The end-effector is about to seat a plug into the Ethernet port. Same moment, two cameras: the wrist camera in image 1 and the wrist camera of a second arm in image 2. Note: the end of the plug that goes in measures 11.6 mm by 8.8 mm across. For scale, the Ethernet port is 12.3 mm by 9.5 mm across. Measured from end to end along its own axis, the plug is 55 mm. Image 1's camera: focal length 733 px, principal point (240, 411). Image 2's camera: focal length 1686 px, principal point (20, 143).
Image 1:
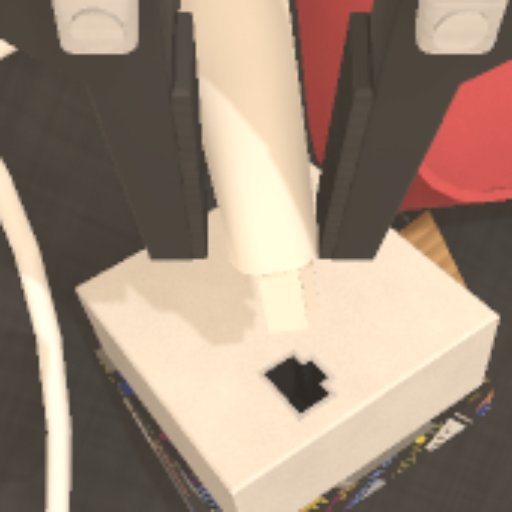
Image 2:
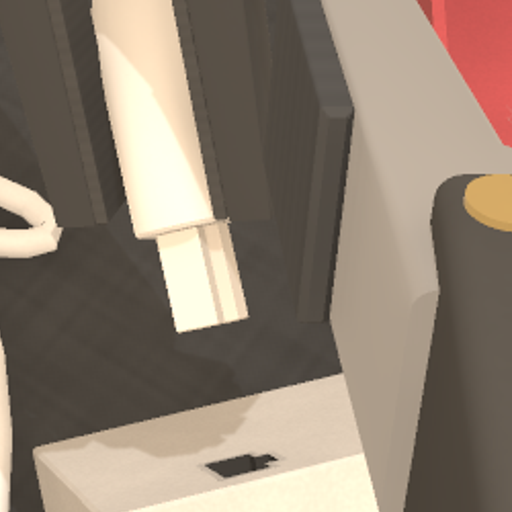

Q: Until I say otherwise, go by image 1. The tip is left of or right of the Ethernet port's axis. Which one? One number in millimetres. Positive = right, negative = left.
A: -0.1
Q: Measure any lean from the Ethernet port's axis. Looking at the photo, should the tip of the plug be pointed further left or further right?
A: It should be pointed further left.
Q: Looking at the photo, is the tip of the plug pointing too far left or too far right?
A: It's pointing too far right.
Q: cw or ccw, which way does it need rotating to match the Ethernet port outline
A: ccw
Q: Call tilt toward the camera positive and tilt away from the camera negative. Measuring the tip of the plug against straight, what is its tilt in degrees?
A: +6.8°
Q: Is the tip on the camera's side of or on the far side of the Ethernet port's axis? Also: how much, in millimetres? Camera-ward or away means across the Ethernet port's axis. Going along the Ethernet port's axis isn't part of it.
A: far side, 1.5 mm
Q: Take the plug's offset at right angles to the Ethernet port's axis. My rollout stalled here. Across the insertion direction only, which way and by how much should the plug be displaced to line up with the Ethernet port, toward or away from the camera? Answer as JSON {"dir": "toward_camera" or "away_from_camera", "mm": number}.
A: {"dir": "toward_camera", "mm": 1.5}
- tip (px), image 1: (287, 308)
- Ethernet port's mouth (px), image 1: (296, 383)
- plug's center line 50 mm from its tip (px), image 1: (232, 12)
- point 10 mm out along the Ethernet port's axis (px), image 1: (292, 353)
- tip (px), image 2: (209, 326)
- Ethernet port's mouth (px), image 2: (236, 466)
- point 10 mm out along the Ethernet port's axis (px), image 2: (223, 401)
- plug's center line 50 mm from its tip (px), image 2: (139, 8)
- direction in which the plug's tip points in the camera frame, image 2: [0.21, 0.97, -0.12]
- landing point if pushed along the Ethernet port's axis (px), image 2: (238, 463)
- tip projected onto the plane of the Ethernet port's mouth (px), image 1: (295, 378)
